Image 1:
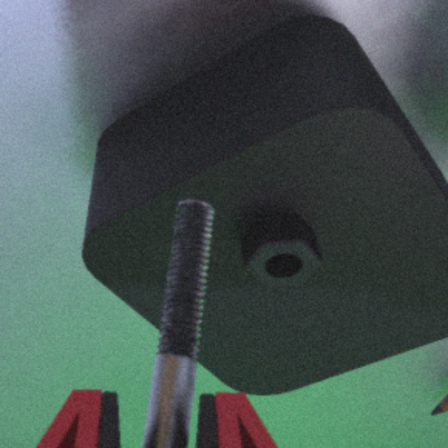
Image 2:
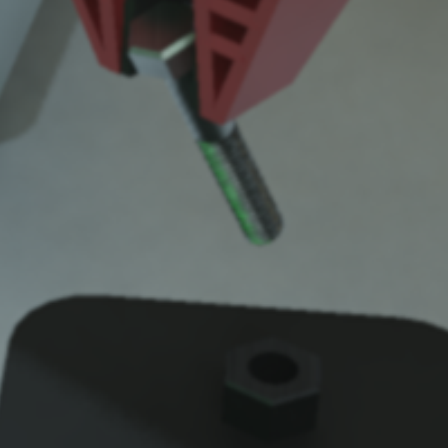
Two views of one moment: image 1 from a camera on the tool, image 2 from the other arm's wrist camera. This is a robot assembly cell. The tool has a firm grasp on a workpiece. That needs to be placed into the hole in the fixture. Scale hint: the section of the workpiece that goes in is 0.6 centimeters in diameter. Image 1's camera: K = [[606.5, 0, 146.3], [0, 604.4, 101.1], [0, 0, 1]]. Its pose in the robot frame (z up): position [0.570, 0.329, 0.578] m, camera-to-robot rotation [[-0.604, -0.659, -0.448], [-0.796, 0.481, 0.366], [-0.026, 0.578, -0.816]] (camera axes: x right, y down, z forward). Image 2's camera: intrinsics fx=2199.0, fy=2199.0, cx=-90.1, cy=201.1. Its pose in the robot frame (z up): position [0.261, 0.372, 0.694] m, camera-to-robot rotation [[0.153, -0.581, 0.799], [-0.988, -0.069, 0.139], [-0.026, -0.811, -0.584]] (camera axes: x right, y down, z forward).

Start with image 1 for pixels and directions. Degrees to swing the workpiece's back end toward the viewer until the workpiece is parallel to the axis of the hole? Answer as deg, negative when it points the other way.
+23
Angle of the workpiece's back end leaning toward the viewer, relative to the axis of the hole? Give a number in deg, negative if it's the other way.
-23
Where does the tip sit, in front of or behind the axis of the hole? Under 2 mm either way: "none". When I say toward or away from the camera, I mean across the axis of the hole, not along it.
in front
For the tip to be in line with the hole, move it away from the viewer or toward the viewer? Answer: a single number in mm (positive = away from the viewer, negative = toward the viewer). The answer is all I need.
+21
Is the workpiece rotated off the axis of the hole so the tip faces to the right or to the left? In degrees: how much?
right, 12 degrees
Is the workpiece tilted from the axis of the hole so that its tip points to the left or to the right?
right
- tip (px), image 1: (195, 206)
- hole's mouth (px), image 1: (283, 265)
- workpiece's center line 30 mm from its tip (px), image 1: (168, 420)
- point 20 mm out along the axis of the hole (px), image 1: (304, 370)
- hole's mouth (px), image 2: (273, 368)
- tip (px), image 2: (264, 229)
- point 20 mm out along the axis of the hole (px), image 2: (284, 246)
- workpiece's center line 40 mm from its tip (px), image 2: (168, 38)
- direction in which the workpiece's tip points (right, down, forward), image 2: [0.41, 0.61, 0.67]
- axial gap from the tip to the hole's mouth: 4 mm
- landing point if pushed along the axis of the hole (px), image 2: (262, 253)
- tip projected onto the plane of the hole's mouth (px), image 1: (194, 187)
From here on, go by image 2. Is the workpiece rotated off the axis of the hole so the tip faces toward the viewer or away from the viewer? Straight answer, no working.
away
